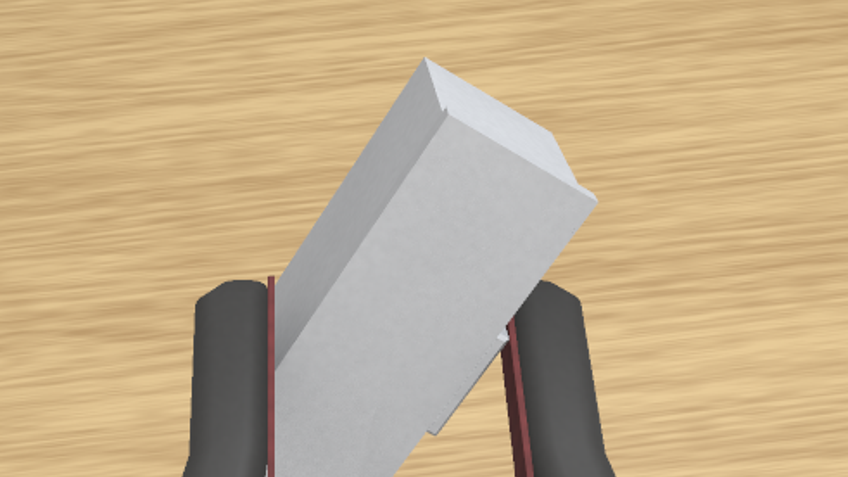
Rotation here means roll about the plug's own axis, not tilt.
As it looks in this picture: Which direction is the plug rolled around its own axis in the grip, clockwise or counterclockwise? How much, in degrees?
clockwise, 31°

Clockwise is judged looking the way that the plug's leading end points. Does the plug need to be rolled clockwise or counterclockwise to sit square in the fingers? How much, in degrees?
counterclockwise, 31°
